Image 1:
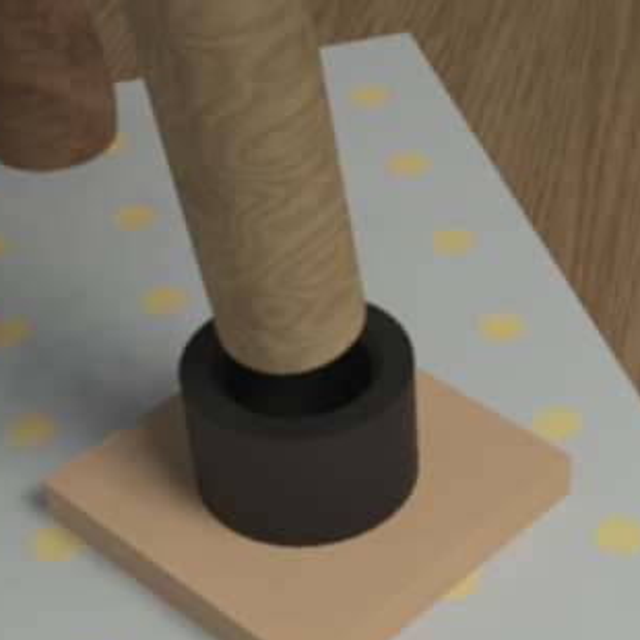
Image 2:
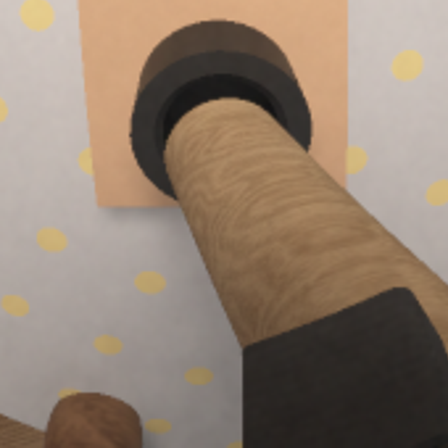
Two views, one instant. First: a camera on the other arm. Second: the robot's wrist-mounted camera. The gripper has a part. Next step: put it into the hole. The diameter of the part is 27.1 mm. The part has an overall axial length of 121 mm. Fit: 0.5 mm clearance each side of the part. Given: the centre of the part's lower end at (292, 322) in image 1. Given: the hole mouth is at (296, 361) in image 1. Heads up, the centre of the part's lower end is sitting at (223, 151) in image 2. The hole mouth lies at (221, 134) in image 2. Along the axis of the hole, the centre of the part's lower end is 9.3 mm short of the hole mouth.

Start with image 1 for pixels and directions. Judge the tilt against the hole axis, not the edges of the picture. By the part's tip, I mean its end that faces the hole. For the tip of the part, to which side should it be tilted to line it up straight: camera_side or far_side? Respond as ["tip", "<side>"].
["tip", "camera_side"]
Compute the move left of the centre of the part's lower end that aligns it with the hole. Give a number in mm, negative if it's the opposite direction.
0.0
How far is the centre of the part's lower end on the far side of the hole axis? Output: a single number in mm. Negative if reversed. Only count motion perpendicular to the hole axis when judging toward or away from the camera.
0.0
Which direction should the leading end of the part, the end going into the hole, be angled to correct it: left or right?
left
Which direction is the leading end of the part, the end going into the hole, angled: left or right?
right
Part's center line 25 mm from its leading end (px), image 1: (270, 225)
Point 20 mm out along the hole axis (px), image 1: (287, 274)
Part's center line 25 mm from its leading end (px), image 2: (252, 195)
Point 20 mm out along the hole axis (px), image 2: (225, 173)
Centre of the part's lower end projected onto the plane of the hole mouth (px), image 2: (221, 134)
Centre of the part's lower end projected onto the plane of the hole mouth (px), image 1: (297, 361)
